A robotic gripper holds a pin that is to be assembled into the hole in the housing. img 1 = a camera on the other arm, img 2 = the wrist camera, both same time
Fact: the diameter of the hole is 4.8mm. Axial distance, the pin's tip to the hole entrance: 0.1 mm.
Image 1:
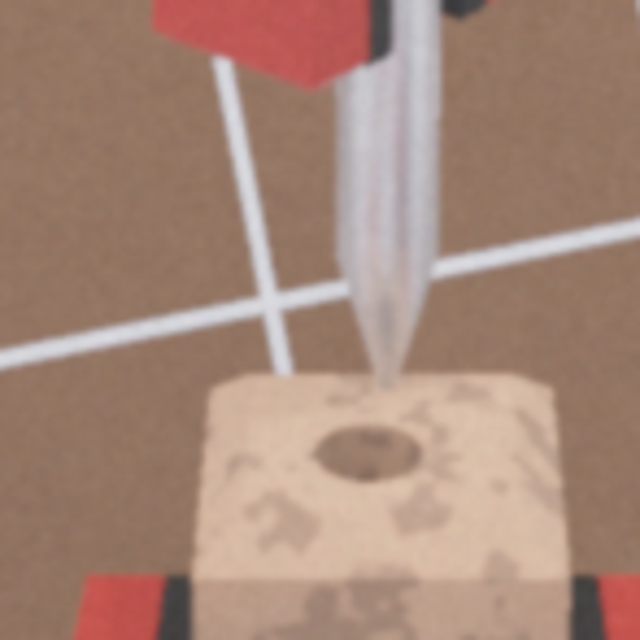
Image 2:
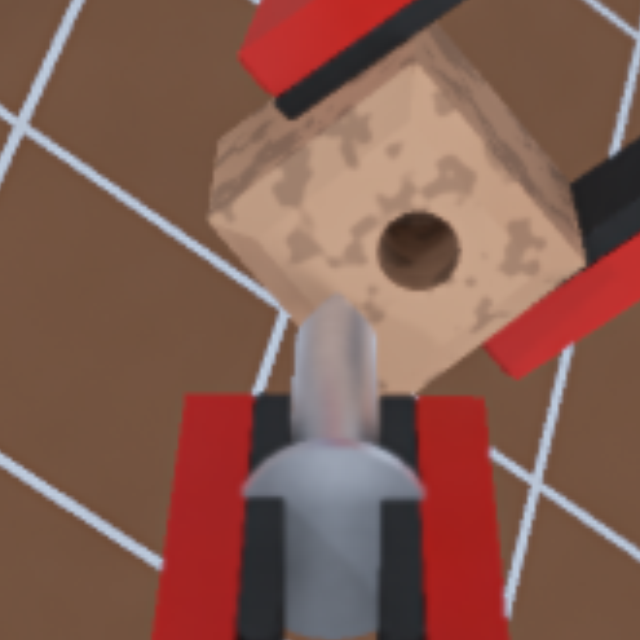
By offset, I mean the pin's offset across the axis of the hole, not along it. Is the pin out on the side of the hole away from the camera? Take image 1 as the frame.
Yes
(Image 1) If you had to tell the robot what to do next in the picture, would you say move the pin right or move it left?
I'd say move it left.
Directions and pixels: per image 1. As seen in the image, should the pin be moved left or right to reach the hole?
Left
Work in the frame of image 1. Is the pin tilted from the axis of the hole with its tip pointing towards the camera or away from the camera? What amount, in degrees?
0°
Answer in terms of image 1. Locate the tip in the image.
(387, 386)
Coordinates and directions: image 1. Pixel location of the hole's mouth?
(369, 452)
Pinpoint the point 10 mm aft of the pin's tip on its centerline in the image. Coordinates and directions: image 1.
(387, 190)
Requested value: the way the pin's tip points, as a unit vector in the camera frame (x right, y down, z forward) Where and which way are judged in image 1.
[0.00, 0.93, 0.36]
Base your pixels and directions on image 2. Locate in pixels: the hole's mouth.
(418, 251)
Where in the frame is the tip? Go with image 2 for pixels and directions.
(336, 297)
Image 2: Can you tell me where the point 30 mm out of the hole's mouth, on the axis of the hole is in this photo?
(432, 488)
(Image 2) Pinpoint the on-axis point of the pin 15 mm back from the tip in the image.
(334, 409)
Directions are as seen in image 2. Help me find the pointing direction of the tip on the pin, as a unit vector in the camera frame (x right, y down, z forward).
[-0.01, -0.20, 0.98]
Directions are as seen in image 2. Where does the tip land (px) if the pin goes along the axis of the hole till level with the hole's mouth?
(336, 296)
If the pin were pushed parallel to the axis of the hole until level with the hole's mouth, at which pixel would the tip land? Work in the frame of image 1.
(387, 389)
